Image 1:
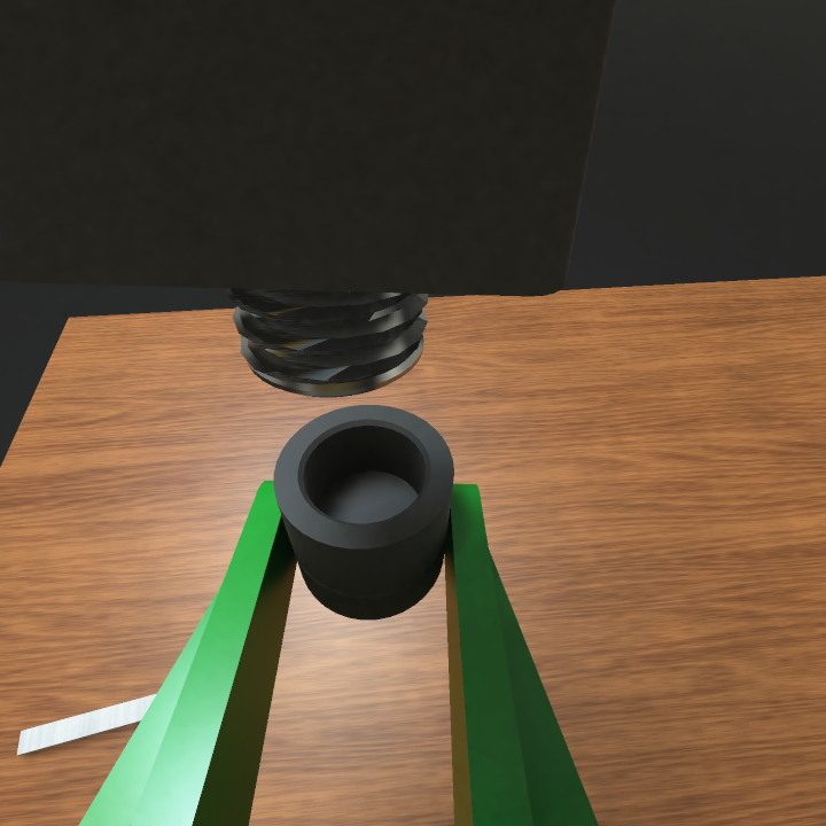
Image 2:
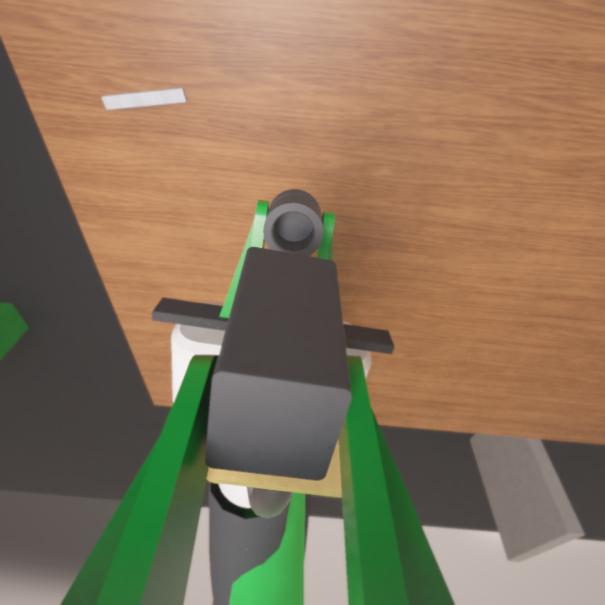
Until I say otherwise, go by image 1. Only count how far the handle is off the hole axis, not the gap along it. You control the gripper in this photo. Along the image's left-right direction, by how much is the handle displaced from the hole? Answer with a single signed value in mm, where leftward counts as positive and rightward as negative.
+2 mm
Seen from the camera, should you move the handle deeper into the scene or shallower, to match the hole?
Deeper
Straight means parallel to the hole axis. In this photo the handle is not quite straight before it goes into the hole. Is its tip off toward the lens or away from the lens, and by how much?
Toward the lens, 5.6°
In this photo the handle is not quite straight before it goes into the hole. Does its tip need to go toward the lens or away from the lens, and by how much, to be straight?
Away from the lens, 5.6°
